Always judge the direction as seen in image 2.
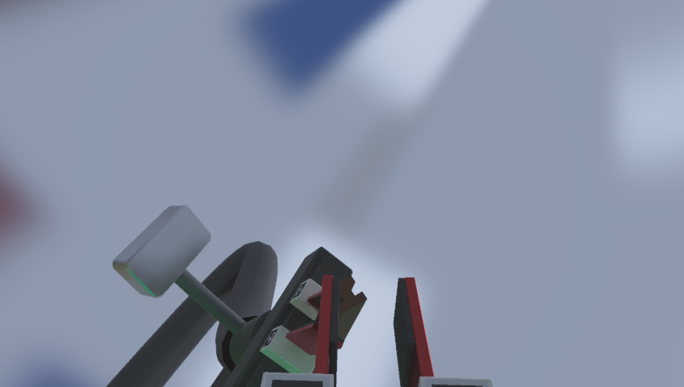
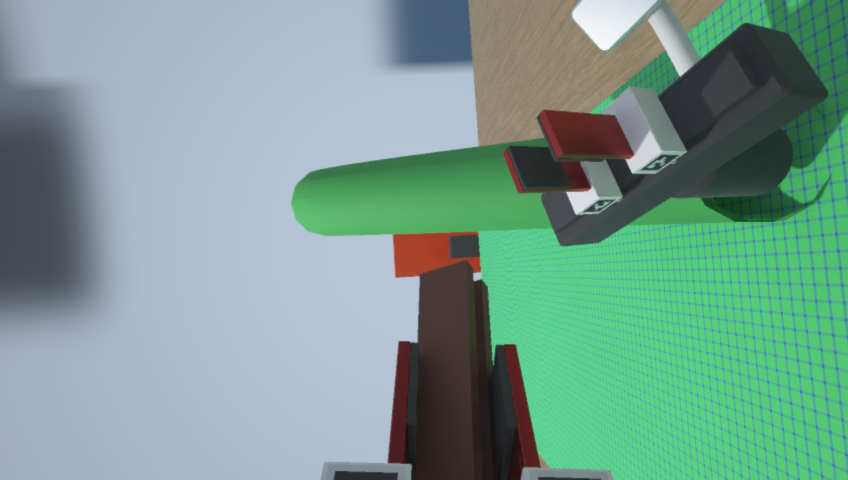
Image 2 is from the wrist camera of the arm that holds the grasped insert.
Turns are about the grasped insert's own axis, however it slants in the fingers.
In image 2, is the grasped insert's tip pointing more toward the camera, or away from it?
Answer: Away

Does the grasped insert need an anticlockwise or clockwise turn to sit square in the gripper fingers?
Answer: Clockwise
